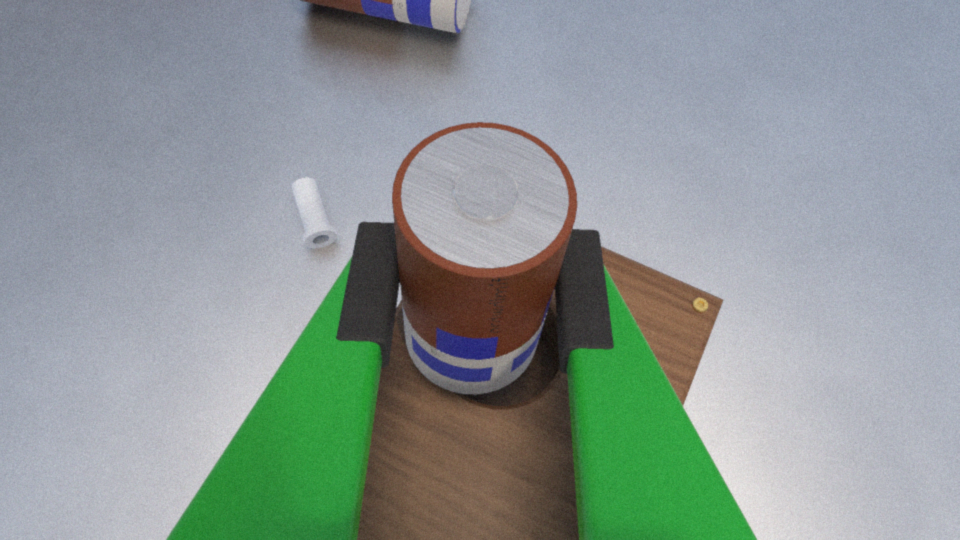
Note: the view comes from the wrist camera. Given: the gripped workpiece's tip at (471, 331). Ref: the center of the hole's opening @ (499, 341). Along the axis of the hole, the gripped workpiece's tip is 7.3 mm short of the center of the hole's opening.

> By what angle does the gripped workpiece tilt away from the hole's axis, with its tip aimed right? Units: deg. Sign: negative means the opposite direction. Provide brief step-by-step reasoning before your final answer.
Tip at (471, 331)
50 mm back along its center line: (482, 226)
If it were straight, that would be at (473, 241)
The difference has a component of 7.4 px right
At about 5.29 px/mm, that's 7.4 / 5.29 = 1.4 mm
Its back end leans asin(1.4 / 50) = 2° that way, so its tip points left
Final answer: -2
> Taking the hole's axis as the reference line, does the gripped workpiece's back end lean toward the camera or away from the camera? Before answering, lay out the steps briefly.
If it were straight, the gripped workpiece would be seen about 20° from end-on
It's seen about 23° from end-on
Its back end leans 23 - 20 = 3° away from the camera, so its tip points toward the camera
Final answer: away
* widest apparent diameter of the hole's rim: 129 px
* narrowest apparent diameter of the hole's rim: 122 px
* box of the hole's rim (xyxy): [435, 282, 564, 404]
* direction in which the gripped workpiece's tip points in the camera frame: [-0.06, 0.47, 0.88]
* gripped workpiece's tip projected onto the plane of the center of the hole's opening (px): (471, 340)
